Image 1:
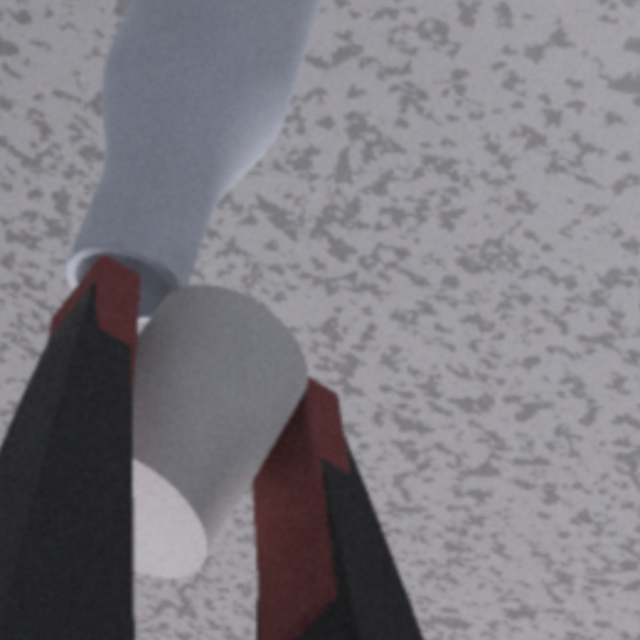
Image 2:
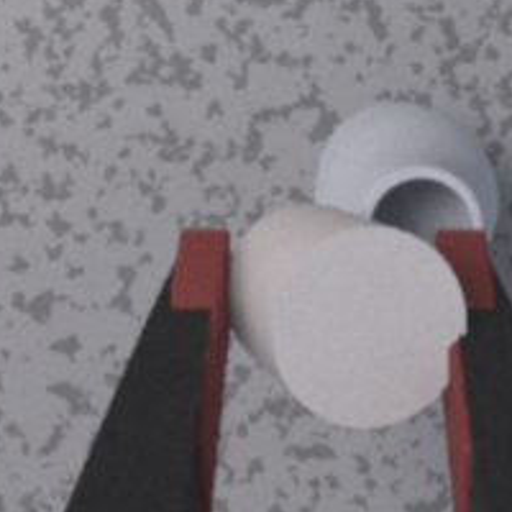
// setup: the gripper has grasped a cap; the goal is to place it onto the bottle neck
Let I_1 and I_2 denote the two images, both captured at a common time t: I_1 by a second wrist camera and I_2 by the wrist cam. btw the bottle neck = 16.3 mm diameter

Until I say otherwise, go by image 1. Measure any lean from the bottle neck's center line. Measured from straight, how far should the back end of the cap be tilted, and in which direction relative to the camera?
4.7°, away from the camera

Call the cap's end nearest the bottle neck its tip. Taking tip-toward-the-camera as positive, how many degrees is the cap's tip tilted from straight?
-4.7 degrees

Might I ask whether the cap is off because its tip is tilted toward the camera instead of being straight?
No

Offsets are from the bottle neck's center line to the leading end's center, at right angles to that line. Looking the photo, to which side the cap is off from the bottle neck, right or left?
Right

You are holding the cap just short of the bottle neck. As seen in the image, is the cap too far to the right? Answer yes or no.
Yes

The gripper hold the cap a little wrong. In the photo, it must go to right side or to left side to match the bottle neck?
Left side

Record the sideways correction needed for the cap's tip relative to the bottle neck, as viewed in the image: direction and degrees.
Left, 13.6°

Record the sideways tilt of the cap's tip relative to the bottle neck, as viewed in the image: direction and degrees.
Right, 13.6°

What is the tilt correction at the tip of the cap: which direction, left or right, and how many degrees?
Left, 13.6°
